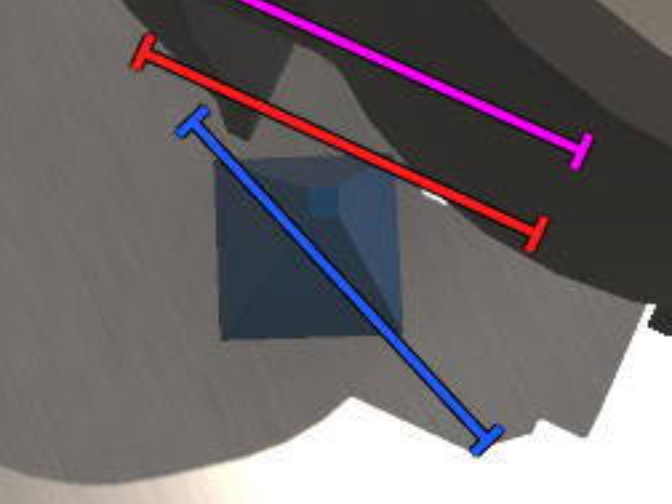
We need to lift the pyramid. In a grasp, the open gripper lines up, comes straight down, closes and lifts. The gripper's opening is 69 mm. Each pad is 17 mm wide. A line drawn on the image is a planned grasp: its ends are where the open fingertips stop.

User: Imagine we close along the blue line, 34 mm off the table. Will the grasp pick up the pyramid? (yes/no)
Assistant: yes
